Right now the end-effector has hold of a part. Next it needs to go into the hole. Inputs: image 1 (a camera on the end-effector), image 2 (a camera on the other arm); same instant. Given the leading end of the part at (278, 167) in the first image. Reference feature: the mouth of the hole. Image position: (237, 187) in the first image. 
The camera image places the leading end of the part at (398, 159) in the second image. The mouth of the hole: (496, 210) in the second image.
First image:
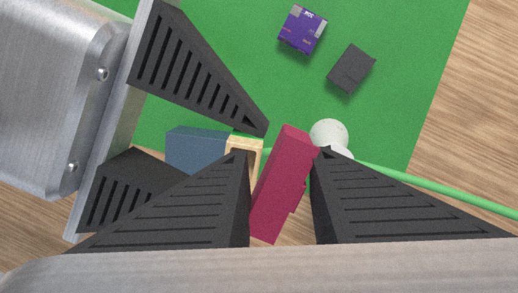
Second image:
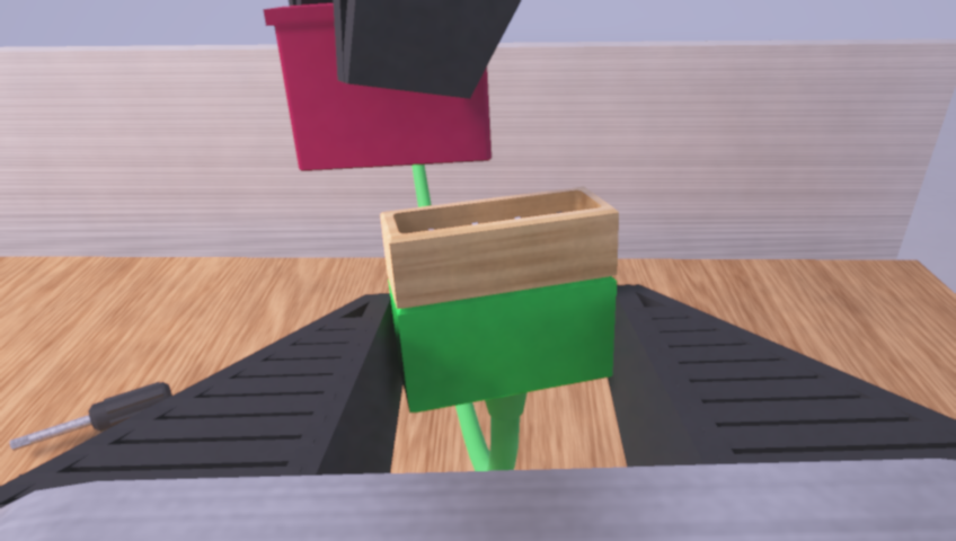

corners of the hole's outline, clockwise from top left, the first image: (230, 146), (257, 151), (243, 227), (218, 222)
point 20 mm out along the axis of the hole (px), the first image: (230, 213)
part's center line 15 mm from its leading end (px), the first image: (279, 184)
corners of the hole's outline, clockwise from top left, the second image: (391, 213), (579, 189), (603, 207), (399, 234)
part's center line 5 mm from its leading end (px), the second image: (394, 124)
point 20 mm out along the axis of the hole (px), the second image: (488, 55)
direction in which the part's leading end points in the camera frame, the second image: [0.06, 0.91, 0.41]
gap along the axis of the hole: 5.5 mm
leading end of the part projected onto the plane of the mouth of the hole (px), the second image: (402, 196)
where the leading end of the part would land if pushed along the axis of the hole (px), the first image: (278, 162)

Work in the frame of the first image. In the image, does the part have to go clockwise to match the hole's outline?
No.

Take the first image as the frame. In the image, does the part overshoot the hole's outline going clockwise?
Yes.

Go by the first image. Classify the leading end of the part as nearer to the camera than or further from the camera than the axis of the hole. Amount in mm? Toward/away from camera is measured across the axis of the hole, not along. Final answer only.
nearer, 10.7 mm

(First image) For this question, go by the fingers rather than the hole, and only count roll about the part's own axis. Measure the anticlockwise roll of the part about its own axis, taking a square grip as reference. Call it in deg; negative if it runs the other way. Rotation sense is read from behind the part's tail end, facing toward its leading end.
-27

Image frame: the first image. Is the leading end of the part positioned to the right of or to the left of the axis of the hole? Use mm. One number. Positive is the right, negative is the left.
12.3

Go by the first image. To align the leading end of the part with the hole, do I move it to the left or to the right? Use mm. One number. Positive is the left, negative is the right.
12.3
